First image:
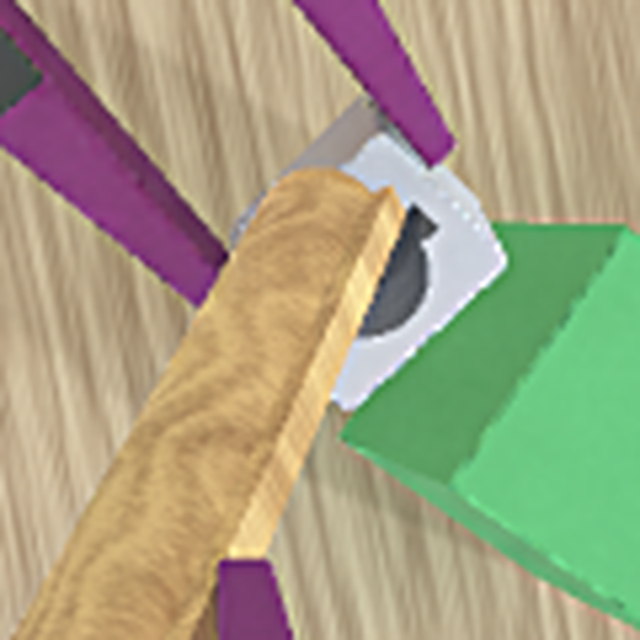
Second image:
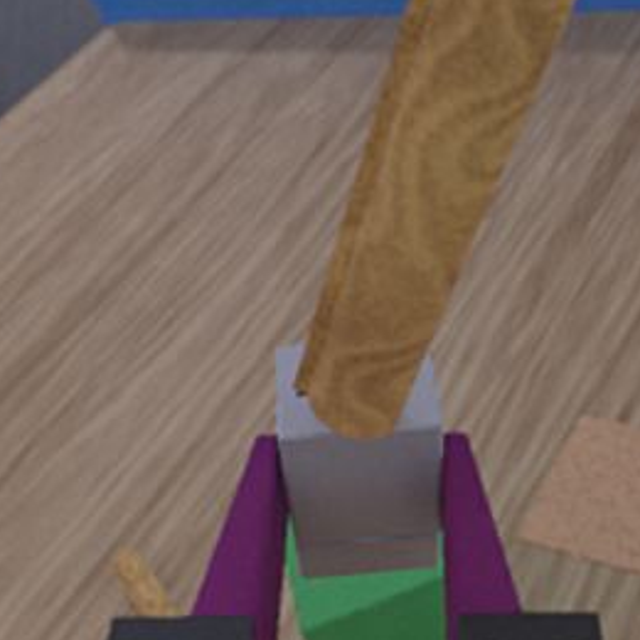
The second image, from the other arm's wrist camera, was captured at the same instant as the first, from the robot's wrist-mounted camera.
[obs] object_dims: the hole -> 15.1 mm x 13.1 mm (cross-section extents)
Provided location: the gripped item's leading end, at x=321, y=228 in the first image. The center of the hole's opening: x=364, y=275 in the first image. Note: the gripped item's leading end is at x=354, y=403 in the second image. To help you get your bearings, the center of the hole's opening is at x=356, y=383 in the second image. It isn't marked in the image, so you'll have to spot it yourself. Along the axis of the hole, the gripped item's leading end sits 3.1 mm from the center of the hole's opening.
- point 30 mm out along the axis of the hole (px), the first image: x=378, y=346
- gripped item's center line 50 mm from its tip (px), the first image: x=200, y=472
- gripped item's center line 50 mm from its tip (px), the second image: x=480, y=62
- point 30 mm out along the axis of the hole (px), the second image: x=345, y=206
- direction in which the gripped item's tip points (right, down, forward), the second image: [-0.28, 0.68, 0.68]
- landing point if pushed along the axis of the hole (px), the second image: x=355, y=419
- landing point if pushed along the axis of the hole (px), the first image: x=321, y=222
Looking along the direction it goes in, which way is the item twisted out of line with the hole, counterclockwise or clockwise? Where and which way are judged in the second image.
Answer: It's twisted 20.4° clockwise out of line.
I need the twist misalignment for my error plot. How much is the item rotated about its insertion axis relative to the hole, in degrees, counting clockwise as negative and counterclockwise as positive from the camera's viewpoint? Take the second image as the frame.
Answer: -20.4°
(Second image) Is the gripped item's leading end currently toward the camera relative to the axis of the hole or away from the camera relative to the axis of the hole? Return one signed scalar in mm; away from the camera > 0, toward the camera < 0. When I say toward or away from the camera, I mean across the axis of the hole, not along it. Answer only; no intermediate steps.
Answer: -6.9
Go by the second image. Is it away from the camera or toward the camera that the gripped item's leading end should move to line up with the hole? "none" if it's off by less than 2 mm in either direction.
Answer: away
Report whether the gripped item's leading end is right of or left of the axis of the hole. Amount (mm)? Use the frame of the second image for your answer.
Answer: left, 0.5 mm
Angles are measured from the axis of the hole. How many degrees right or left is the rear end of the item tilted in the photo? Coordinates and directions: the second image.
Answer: 17.2° right.
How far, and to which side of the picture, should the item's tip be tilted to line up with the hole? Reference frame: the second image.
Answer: 17.2° to the right
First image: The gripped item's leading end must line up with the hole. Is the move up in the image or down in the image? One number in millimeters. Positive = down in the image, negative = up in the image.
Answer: 5.3
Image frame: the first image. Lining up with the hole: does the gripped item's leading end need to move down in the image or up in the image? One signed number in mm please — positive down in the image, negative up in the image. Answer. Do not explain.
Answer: 5.3
